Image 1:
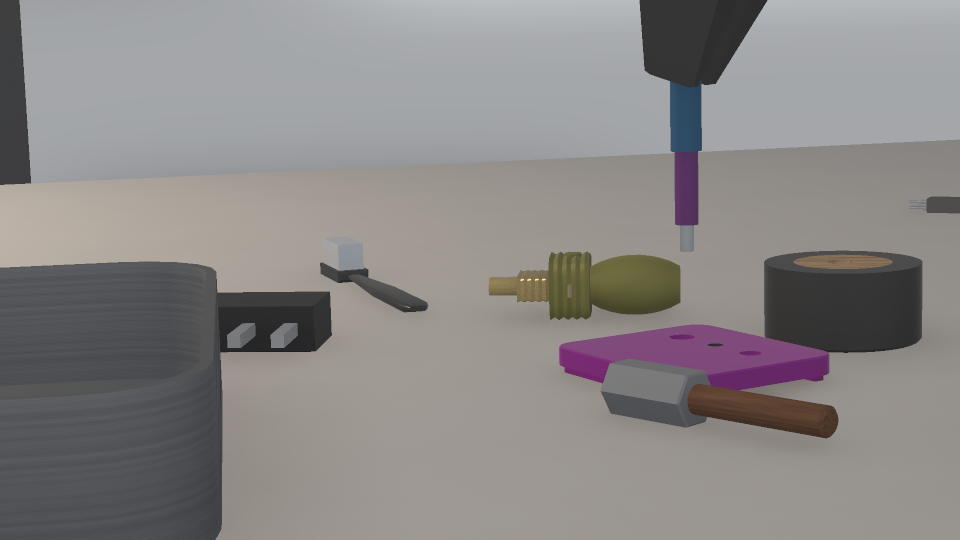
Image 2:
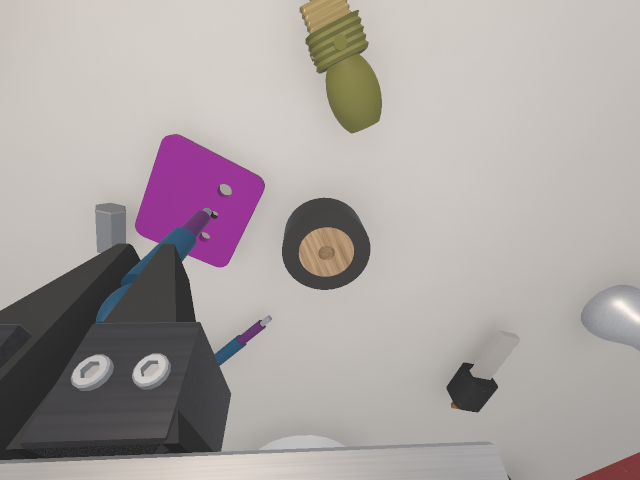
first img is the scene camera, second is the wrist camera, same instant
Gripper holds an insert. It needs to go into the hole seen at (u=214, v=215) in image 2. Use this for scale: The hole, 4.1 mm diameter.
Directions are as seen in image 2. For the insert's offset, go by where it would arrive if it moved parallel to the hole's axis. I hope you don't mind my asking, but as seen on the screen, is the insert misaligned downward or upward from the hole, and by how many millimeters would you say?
Upward, 10 mm

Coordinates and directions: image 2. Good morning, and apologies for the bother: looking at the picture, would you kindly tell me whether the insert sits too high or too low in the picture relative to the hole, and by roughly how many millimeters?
Too high, by 10 mm

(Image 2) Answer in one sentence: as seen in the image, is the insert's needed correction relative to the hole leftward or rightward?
Its needed correction is leftward.

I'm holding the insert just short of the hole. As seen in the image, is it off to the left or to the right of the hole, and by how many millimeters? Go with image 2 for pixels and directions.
To the right, 5 mm

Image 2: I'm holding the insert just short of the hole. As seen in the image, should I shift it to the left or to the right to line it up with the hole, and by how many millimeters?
To the left, 5 mm
